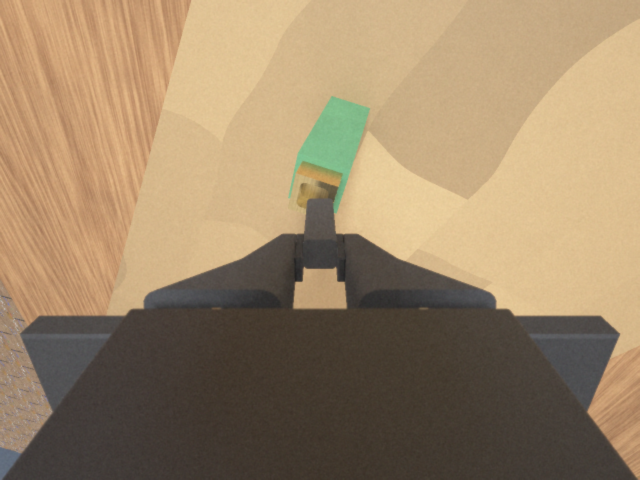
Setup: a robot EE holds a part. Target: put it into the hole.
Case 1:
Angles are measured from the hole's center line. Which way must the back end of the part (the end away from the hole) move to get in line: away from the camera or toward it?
Away from the camera
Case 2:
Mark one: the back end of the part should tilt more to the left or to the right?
left
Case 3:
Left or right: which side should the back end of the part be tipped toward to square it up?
Left
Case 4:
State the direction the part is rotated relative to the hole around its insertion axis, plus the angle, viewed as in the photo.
counterclockwise, 15°
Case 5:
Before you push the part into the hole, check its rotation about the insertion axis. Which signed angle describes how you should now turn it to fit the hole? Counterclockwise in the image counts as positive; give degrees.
-15°
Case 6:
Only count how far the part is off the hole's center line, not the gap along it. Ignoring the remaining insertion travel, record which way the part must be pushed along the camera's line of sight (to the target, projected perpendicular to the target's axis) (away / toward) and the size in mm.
Toward, 1.8 mm
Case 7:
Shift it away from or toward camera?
Toward
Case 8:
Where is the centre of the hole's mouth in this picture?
(312, 198)
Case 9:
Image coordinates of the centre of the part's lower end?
(319, 210)
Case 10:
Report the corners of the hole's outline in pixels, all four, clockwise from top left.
(301, 181), (329, 190), (322, 214), (295, 205)
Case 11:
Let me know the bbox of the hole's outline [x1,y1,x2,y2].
[295, 181, 329, 214]
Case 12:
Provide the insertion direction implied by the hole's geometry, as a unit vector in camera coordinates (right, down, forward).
[0.21, -0.60, 0.77]
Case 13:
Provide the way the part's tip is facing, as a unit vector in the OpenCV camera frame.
[0.00, -0.43, 0.90]
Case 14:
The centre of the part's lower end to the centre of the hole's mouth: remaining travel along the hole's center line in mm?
3.0 mm
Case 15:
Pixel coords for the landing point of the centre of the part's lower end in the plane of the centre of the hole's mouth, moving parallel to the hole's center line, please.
(321, 206)
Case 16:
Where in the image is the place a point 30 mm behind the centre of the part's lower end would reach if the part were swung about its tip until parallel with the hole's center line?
(299, 264)
